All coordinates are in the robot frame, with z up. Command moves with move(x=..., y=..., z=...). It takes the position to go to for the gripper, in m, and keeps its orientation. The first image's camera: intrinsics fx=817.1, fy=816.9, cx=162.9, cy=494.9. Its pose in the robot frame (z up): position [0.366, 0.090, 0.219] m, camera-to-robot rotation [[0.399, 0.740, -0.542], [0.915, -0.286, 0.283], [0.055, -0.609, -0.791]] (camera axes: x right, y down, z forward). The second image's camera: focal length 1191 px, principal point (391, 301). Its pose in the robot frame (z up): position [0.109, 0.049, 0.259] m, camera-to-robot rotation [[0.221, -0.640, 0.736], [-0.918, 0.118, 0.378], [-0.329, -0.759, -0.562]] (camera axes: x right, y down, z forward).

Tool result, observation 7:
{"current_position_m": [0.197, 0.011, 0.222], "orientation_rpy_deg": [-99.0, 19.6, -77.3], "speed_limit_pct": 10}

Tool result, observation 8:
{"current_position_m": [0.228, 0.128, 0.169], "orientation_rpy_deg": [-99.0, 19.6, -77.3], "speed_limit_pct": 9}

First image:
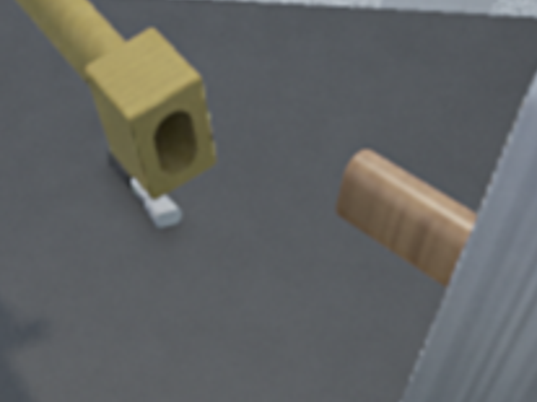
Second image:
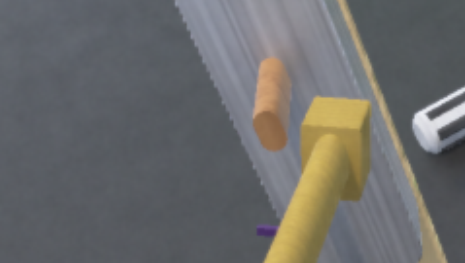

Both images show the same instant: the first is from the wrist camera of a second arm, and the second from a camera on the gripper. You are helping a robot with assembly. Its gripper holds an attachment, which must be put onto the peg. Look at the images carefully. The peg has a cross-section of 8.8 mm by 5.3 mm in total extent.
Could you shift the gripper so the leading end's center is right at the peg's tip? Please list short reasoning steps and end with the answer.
Now at [0.228, 0.128, 0.169]
Move by [0.011, 0.020, -0.003]
x: 0.228 + 0.011 = 0.239
y: 0.128 + 0.020 = 0.148
z: 0.169 - 0.003 = 0.166
Answer: move(x=0.239, y=0.148, z=0.166)
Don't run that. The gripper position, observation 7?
[0.197, 0.011, 0.222]
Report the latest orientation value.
[-99.0, 19.6, -77.3]
